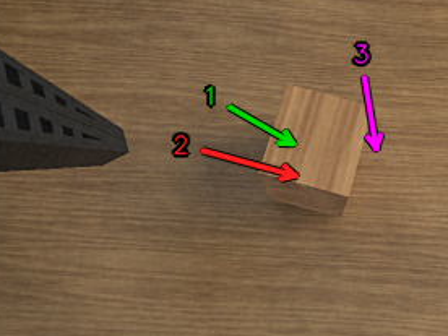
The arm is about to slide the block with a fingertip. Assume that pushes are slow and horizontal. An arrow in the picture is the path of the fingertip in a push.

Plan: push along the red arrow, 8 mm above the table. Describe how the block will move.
It slides, and turns counterclockwise by about 15° (seen from above).
